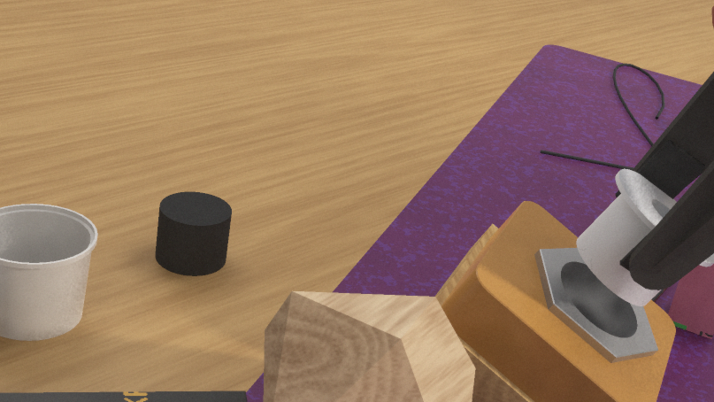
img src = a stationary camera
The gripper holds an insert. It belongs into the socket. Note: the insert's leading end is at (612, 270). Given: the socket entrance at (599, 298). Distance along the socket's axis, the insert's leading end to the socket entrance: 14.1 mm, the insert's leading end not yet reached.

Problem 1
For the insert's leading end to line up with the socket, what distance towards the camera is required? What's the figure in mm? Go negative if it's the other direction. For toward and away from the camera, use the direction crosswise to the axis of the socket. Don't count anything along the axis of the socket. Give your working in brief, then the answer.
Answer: Leading end at (612, 270), socket at (599, 298)
Gap along the axis ≈ 14.1 mm
Pushed straight in, it lands at (589, 292)
Its miss has a component of 2.3 px towards the camera
Scale that way ≈ 1.13 px/mm
Offset = 2.3 / 1.13 = 2.0 mm
So: -2.0

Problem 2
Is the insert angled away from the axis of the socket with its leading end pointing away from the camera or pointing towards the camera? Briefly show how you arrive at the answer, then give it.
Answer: If it were straight, the insert would be seen about 64° from end-on
It's seen about 71° from end-on
Its back end leans 71 - 64 = 7° away from the camera, so its leading end points towards the camera
So: towards
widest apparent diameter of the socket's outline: 98 px
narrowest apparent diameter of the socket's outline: 44 px
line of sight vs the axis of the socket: 63 deg
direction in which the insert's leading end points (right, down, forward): [-0.61, 0.70, 0.37]
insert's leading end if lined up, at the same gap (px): (621, 276)
